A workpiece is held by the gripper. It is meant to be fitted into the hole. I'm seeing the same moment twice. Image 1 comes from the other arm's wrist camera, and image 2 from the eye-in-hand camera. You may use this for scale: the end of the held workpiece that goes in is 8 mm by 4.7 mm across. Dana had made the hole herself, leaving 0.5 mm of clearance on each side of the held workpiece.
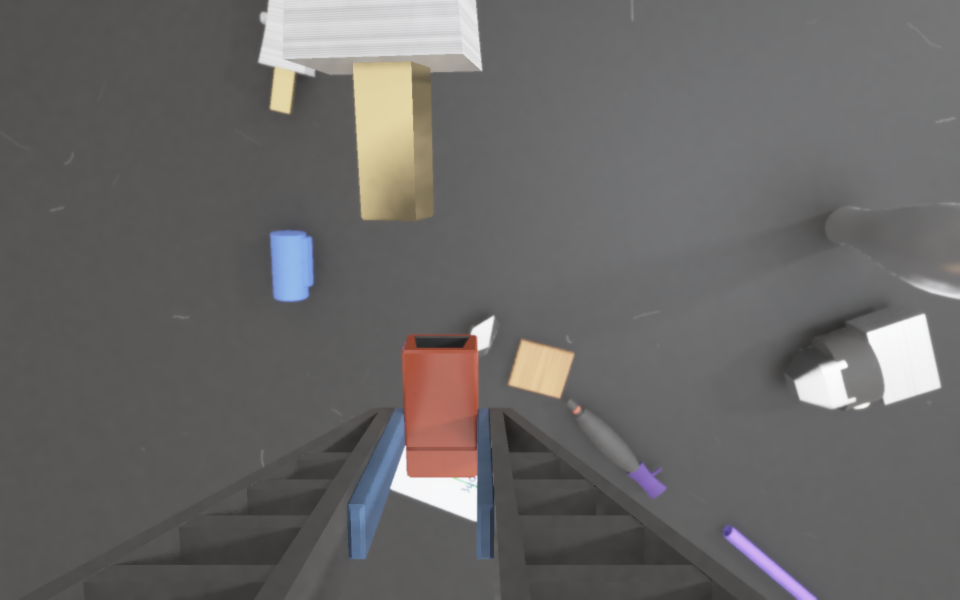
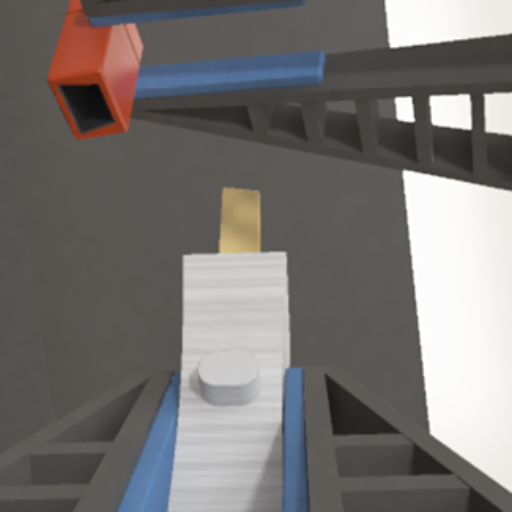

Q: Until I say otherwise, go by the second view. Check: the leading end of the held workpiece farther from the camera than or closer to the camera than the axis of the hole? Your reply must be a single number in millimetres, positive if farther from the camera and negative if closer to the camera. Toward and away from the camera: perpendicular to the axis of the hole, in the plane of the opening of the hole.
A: -6.3

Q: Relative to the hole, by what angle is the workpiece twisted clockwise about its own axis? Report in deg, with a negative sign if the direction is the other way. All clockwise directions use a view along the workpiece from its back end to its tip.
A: 10

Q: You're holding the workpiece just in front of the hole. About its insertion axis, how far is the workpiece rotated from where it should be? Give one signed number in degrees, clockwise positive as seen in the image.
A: +10°
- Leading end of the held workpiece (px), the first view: [395, 218]
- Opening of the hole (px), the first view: [441, 341]
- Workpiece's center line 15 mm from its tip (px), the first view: [389, 79]
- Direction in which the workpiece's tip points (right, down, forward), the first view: [0.00, 0.97, 0.26]
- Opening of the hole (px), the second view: [88, 107]
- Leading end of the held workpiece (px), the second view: [243, 208]
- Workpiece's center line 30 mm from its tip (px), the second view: [237, 404]
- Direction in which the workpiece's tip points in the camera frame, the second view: [-0.01, -0.71, 0.70]
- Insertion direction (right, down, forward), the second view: [-0.01, -0.71, 0.70]
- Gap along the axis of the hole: 23.7 mm
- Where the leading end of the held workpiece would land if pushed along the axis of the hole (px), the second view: [246, 97]
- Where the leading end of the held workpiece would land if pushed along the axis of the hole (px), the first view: [402, 405]
